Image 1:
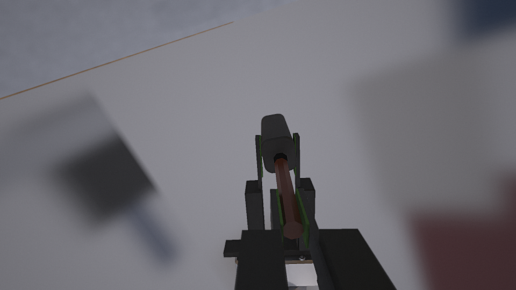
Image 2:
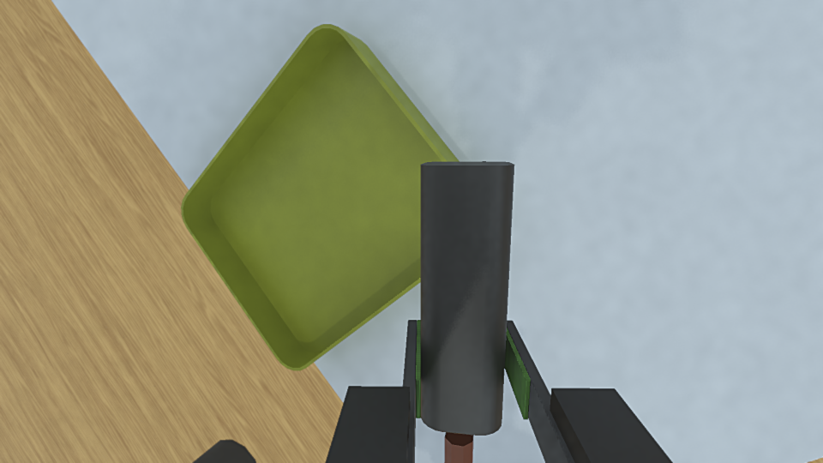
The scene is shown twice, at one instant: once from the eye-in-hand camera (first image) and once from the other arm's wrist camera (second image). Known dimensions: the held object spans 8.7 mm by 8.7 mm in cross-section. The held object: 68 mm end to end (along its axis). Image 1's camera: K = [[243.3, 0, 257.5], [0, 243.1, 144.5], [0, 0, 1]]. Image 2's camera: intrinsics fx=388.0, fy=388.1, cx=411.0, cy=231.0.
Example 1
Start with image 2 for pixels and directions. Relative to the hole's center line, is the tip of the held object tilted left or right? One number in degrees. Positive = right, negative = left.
0
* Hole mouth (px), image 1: (280, 159)
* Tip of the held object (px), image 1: (281, 164)
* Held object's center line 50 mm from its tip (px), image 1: (288, 206)
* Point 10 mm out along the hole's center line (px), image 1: (281, 165)
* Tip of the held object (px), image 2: (459, 435)
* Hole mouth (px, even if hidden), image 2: (459, 411)
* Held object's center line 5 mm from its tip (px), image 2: (459, 449)
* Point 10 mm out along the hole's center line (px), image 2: (458, 439)
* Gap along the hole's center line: 8.3 mm
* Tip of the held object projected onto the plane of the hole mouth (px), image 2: (459, 411)
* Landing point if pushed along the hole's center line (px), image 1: (280, 159)
